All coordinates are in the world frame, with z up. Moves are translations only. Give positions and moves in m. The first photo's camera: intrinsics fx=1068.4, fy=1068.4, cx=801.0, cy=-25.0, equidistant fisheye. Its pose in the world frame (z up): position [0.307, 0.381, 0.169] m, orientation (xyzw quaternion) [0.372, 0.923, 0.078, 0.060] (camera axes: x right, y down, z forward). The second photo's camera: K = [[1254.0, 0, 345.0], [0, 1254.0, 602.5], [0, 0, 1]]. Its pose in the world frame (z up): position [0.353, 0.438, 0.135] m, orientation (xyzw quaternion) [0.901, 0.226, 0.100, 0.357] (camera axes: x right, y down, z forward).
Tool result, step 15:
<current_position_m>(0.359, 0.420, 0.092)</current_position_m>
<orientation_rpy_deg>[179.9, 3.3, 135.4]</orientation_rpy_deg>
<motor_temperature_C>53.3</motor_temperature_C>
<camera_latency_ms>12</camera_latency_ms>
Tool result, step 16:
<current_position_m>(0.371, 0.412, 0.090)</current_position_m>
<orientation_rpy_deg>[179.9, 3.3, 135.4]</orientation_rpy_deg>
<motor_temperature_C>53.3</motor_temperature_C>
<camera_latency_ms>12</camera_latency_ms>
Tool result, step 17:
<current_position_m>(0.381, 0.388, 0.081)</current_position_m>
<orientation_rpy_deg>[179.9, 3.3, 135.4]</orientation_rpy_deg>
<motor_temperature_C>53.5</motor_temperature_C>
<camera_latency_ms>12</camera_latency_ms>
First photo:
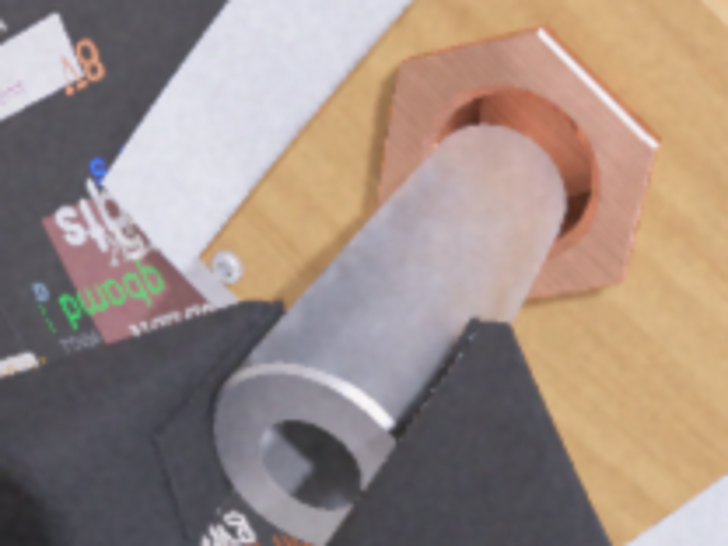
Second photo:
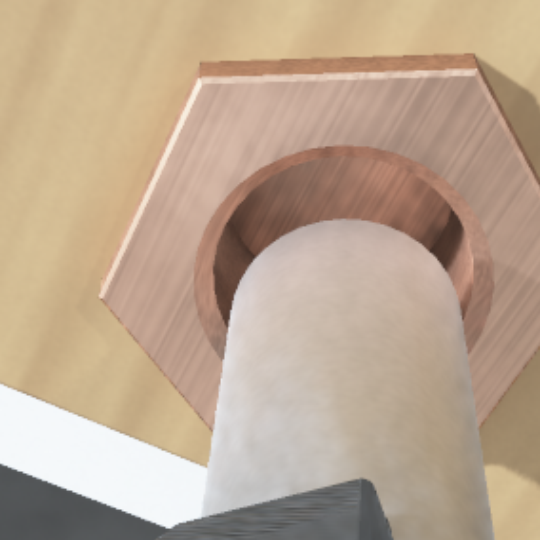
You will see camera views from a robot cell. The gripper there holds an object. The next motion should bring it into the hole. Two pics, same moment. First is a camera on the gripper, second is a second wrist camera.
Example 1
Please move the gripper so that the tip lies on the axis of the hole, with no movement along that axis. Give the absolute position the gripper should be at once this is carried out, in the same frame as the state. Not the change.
(0.381, 0.388, 0.081)

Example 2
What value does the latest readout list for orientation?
[179.9, 3.3, 135.4]

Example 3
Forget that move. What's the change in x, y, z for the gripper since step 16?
(0.010, -0.024, -0.009)
